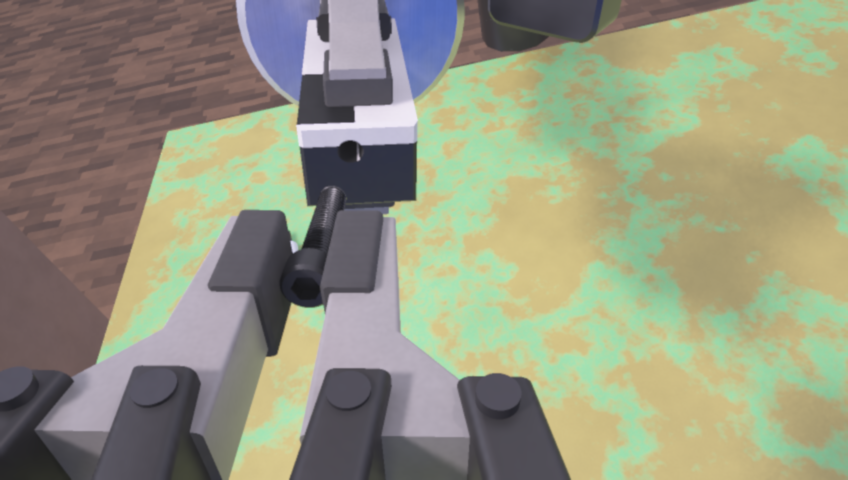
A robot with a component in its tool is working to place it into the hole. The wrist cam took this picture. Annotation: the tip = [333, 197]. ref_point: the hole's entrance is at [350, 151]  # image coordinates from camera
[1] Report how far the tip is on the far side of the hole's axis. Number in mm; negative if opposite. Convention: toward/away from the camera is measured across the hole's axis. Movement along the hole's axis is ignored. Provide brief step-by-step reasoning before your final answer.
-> Tip at [333, 197], hole at [350, 151]
Gap along the axis ≈ 20.7 mm
Pushed straight in, it lands at [333, 140]
Its miss has a component of 10.7 px to the near side
Scale that way ≈ 4.17 px/mm
Offset = 10.7 / 4.17 = 2.6 mm
=> -2.6
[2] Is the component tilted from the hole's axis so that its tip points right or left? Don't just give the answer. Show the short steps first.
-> Tip at [333, 197]
20 mm back along its center line: [315, 258]
If it were straight, that would be at [332, 270]
The difference has a component of 17.0 px left
At about 6.57 px/mm, that's 17.0 / 6.57 = 2.6 mm
Its back end leans asin(2.6 / 20) = 7° that way, so its tip points right
=> Right
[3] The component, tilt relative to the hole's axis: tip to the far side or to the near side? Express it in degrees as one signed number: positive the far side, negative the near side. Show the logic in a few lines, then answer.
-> If it were straight, the component would be seen about 35° from end-on
It's seen about 29° from end-on
Its back end leans 35 - 29 = 6° to the near side, so its tip points to the far side
=> +6
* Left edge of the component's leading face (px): [319, 196]
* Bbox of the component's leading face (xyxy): [319, 185, 346, 208]
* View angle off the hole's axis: 30°
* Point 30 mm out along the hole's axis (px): [353, 240]
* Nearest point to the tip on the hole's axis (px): [352, 208]
